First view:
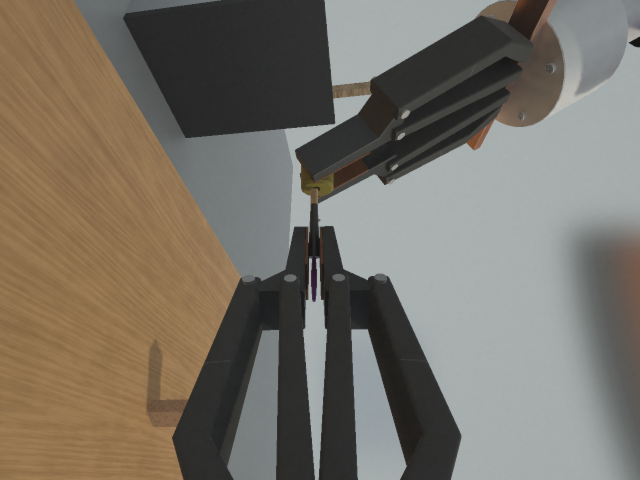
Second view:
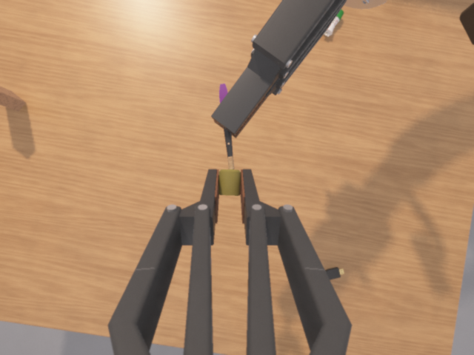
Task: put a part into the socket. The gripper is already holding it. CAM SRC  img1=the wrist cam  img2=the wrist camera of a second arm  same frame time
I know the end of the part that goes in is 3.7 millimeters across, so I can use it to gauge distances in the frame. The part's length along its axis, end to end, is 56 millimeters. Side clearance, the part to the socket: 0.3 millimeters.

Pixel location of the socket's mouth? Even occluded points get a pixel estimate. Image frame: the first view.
(316, 189)
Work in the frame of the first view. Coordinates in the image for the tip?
(314, 189)
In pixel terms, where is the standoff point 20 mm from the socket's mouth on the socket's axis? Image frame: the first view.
(316, 224)
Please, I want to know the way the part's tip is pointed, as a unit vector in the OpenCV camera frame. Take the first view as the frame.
[0.00, -0.95, 0.30]
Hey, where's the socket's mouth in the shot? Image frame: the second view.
(231, 170)
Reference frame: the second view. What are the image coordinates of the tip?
(231, 169)
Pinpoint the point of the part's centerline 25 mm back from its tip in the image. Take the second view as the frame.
(227, 131)
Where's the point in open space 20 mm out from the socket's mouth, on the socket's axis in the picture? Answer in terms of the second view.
(232, 138)
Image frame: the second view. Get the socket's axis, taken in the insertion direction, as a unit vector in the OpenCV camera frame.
[-0.04, 1.00, -0.02]
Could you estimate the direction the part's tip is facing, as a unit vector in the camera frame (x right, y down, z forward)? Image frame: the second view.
[0.10, 0.99, -0.04]
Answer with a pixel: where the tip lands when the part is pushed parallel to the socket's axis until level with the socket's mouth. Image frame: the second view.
(231, 170)
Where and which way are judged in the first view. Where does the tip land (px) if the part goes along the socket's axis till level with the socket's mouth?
(314, 189)
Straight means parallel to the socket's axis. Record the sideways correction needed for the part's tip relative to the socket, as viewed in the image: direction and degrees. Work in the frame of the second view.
Left, 8°
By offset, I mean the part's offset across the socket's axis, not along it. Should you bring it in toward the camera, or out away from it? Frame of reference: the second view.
In toward the camera
